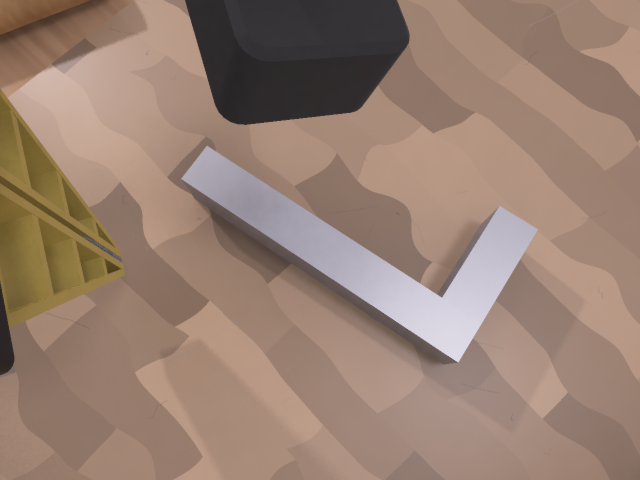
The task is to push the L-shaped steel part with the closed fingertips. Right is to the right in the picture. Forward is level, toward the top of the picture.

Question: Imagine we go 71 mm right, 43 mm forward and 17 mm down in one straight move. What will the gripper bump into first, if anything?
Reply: The L-shaped steel part
